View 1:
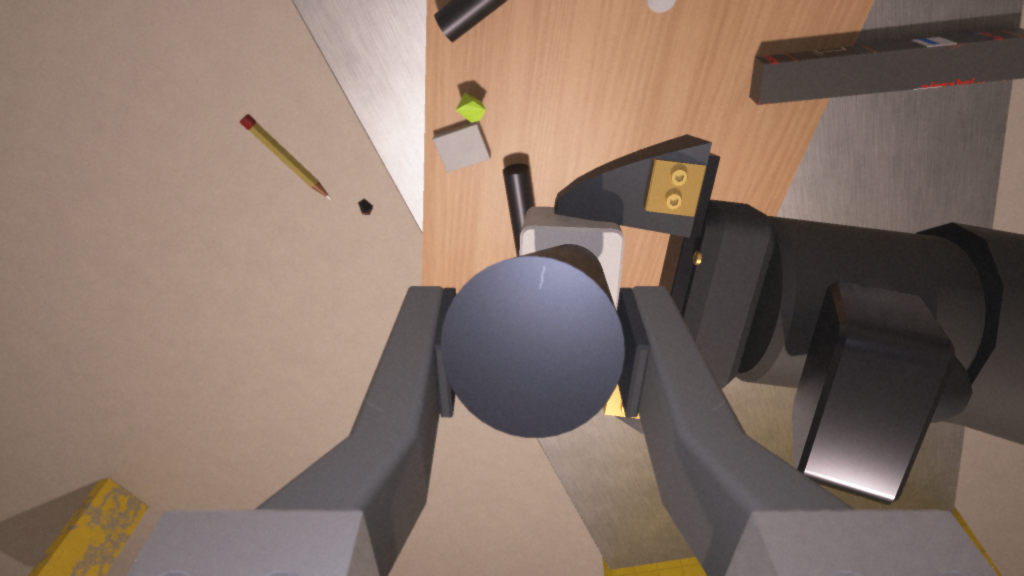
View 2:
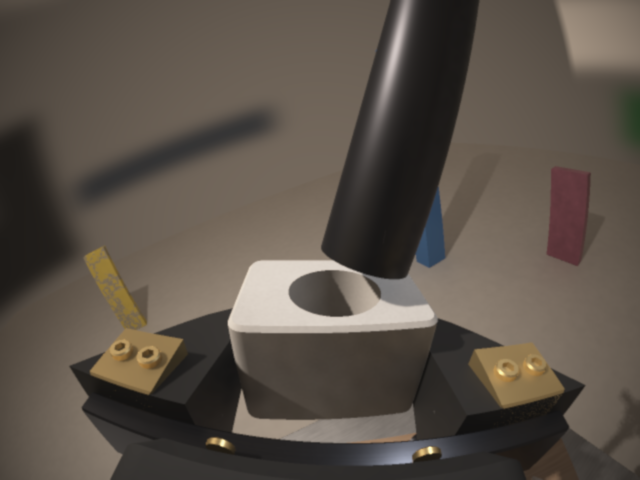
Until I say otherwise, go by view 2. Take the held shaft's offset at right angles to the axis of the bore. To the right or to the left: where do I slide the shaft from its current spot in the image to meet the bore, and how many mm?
To the left, 7.1 mm
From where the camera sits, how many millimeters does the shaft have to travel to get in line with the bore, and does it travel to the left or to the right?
7.1 mm, to the left
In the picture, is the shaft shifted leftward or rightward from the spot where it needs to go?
It's shifted rightward.
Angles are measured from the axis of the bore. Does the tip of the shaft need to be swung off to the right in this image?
Yes.
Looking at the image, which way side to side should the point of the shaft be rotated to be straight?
Right
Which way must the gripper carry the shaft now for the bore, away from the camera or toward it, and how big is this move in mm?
Toward the camera, 3.5 mm.
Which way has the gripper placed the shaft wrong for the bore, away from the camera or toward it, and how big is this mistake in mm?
Away from the camera, 3.5 mm.
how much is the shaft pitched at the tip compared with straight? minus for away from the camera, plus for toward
+6.4°
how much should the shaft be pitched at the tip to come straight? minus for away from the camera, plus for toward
-6.4°
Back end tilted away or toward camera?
away
